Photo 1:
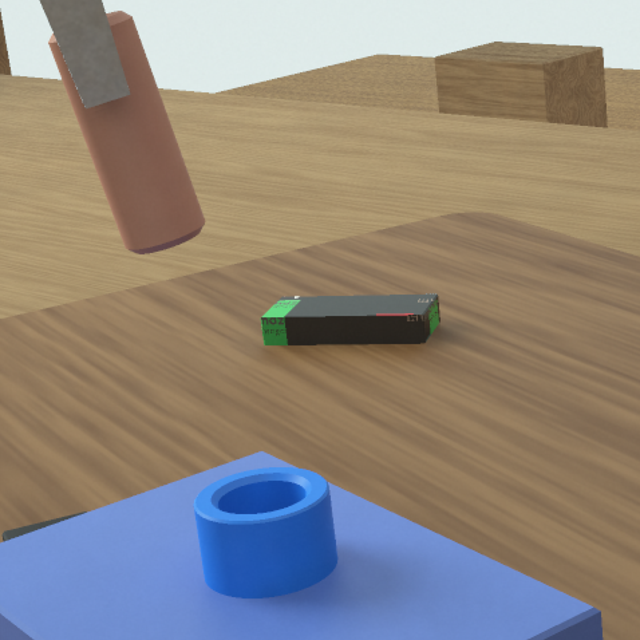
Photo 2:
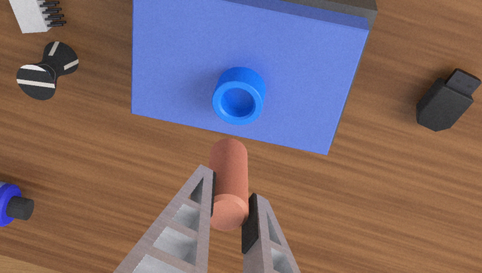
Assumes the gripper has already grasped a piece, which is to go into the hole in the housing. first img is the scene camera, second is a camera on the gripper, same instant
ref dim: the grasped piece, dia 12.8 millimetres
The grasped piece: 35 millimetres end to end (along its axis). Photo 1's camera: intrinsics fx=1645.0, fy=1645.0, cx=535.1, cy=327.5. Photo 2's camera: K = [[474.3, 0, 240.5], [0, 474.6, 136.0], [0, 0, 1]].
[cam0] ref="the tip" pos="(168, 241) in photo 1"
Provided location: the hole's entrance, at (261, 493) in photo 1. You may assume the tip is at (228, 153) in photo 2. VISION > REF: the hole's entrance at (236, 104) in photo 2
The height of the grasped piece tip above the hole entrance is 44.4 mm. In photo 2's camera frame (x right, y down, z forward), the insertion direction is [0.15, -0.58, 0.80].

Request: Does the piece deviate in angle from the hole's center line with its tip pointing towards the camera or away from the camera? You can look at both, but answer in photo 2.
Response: away
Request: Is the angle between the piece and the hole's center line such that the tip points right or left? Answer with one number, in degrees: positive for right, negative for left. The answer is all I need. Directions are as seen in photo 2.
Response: -6
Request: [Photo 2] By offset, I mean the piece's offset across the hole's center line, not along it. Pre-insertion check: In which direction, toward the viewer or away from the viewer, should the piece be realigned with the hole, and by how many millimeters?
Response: Away from the viewer, 8.8 mm
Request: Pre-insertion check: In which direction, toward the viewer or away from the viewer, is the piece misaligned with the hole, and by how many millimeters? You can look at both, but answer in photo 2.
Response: Toward the viewer, 8.8 mm
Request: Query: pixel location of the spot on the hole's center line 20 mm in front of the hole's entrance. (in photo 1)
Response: (246, 378)
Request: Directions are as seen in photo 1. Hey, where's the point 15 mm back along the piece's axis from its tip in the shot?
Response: (134, 149)
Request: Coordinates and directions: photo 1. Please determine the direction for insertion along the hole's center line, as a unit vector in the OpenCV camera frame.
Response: [0.07, 0.95, 0.31]
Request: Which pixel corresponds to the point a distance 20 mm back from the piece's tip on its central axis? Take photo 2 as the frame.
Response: (227, 185)
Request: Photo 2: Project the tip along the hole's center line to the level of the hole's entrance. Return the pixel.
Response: (246, 88)
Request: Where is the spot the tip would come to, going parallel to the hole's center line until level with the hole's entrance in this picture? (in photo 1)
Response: (206, 504)
